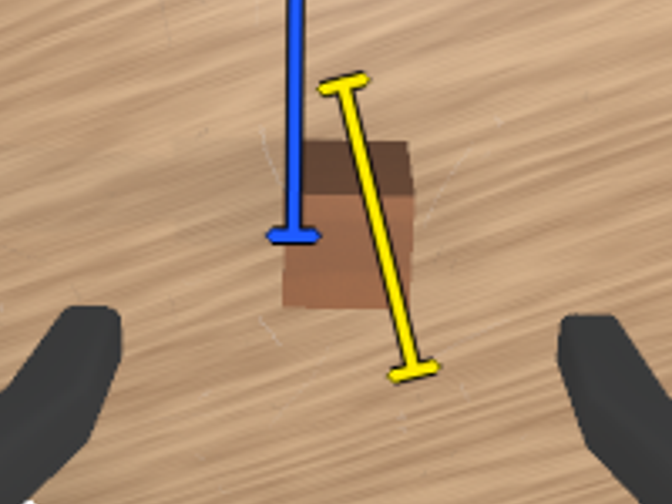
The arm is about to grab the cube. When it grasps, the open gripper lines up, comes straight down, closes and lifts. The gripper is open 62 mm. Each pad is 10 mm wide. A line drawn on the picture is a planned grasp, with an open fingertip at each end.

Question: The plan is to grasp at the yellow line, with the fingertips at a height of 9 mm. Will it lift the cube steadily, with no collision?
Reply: Yes.
